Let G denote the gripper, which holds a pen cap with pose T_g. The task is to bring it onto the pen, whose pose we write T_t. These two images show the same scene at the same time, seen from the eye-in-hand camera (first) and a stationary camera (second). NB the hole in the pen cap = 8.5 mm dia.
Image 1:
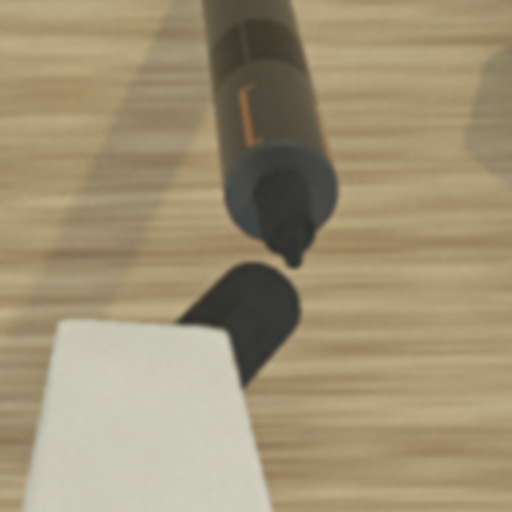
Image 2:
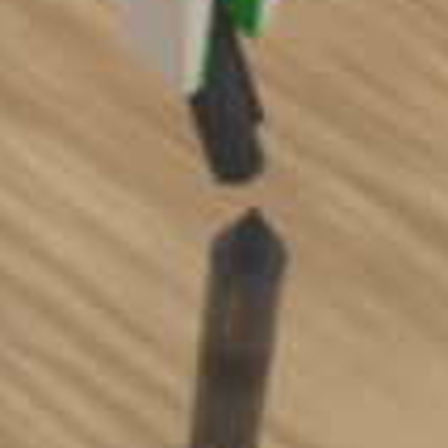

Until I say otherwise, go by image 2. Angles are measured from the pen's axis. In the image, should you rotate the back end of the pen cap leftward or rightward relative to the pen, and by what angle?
Rightward, 19°
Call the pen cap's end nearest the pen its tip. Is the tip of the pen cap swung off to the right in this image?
Yes.
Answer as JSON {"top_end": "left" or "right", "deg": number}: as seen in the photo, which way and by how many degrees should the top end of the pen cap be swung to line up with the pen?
{"top_end": "right", "deg": 19}
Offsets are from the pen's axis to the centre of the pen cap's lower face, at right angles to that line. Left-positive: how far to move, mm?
-4 mm
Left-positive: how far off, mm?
4 mm
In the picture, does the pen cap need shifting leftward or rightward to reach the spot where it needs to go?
It needs shifting rightward.
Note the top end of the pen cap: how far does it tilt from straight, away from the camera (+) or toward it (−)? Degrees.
17°
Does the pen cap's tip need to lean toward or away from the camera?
It needs to lean away from the camera.
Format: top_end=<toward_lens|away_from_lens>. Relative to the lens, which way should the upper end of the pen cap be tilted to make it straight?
top_end=toward_lens
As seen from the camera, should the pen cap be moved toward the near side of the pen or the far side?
near
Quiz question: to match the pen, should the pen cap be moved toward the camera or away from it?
Toward it
